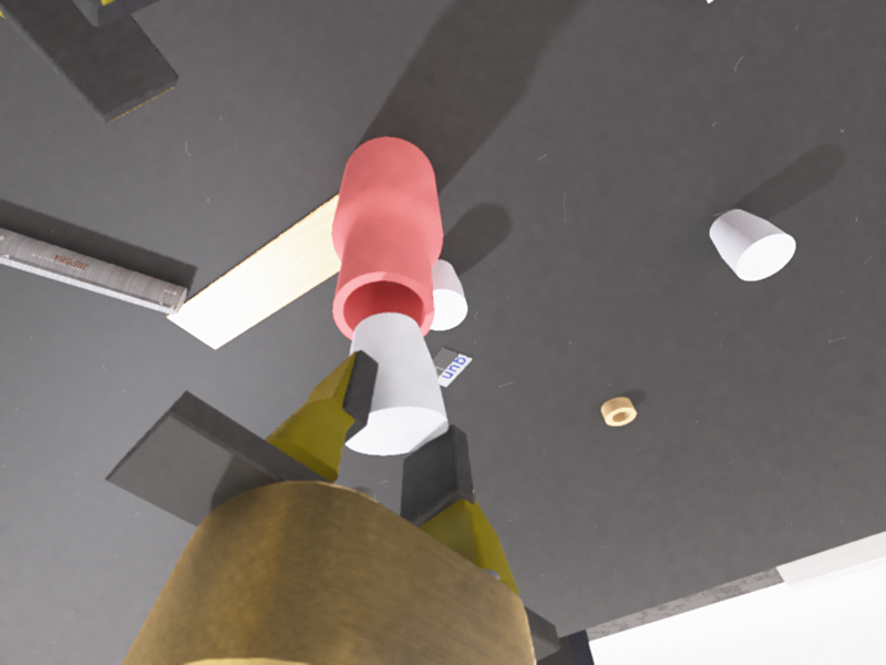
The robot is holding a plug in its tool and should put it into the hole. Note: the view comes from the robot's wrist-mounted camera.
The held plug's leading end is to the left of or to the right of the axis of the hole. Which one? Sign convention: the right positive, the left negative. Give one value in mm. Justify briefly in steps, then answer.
Leading end at (387, 334), hole at (384, 313)
Gap along the axis ≈ 9.9 mm
Pushed straight in, it lands at (387, 315)
Its miss has a component of 2.9 px to the right
Scale that way ≈ 2.75 px/mm
Offset = 2.9 / 2.75 = 1.1 mm
Final answer: +1.1
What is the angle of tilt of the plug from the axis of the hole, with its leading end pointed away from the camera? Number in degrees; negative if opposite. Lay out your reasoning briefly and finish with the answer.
If it were straight, the plug would be seen about 43° from end-on
It's seen about 52° from end-on
Its rear end leans 52 - 43 = 9° further from the camera, so its leading end points nearer to the camera
Final answer: -9
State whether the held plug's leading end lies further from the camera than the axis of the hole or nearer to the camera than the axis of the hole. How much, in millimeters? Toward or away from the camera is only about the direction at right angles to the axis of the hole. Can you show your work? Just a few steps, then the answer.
Leading end at (387, 334), hole at (384, 313)
Gap along the axis ≈ 9.9 mm
Pushed straight in, it lands at (387, 315)
Its miss has a component of 1.9 px further from the camera
Scale that way ≈ 2.08 px/mm
Offset = 1.9 / 2.08 = 0.9 mm
Final answer: 0.9 mm further
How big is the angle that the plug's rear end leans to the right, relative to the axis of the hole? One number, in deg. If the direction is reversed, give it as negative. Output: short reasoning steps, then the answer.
Leading end at (387, 334)
30 mm back along its center line: (394, 410)
If it were straight, that would be at (384, 402)
The difference has a component of 10.1 px to the right
At about 3.32 px/mm, that's 10.1 / 3.32 = 3.0 mm
Its rear end leans asin(3.0 / 30) = 6° that way, so its leading end points to the left
Final answer: +6
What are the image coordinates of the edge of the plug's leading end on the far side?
(385, 353)
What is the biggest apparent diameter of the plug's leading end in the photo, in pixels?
66
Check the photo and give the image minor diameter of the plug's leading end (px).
40
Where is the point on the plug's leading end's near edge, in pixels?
(388, 312)
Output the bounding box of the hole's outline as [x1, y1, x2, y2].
[343, 280, 425, 343]
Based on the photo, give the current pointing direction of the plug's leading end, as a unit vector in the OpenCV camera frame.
[-0.16, -0.78, 0.61]
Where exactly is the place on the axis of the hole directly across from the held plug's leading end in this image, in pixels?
(384, 332)
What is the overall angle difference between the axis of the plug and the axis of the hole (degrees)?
10
